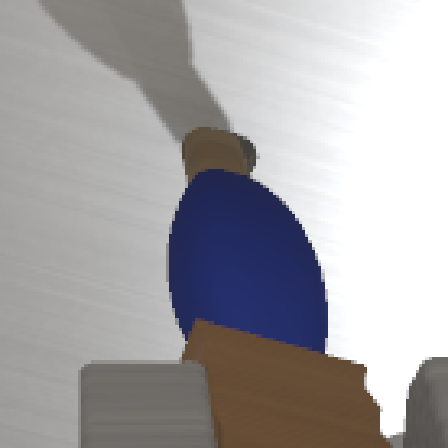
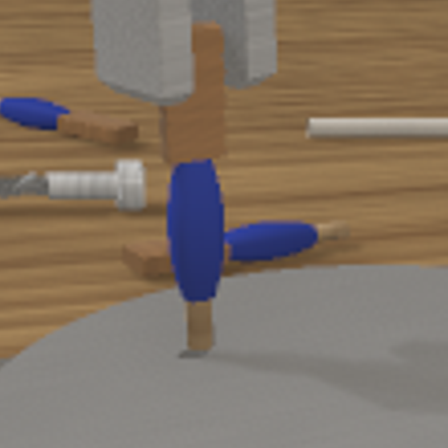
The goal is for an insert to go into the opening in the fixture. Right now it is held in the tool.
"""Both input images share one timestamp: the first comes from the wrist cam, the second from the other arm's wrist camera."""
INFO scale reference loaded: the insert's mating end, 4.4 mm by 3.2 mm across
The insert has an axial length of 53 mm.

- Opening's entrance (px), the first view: (222, 155)
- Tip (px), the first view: (211, 149)
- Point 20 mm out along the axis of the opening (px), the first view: (249, 293)
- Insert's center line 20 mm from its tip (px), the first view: (243, 273)
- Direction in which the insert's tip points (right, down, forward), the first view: [-0.03, -0.42, 0.90]
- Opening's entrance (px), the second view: (191, 354)
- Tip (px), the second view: (200, 346)
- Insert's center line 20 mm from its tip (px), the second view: (196, 233)
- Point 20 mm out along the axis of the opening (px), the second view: (185, 239)
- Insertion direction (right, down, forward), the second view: [0.04, 0.88, 0.47]
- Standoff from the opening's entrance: 1 mm
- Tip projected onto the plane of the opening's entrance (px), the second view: (200, 354)
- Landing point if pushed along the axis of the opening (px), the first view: (209, 140)

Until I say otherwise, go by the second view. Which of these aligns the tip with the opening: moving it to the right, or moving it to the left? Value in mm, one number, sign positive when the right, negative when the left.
-1

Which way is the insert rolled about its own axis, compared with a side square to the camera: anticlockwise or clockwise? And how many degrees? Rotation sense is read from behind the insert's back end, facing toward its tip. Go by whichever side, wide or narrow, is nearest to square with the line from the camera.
Unclear from this view: probably between 18.0° clockwise and 54.0° anticlockwise. A closer look or another angle would help.

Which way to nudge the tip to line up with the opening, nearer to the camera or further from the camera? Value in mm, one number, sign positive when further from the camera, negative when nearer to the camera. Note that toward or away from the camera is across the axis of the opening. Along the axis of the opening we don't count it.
0

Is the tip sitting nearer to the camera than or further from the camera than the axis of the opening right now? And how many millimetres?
0 mm

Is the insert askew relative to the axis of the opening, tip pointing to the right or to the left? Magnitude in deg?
Left, 0.9°

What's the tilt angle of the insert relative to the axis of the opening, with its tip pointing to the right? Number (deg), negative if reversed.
-0.9

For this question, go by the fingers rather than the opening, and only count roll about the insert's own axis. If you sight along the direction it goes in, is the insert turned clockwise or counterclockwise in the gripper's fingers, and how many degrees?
Clockwise, 18.2 degrees

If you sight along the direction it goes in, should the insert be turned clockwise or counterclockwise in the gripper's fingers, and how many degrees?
Counterclockwise, 18.2 degrees

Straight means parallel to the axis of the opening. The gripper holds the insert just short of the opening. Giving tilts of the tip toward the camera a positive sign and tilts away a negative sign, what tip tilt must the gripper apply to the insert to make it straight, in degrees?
+2.9°
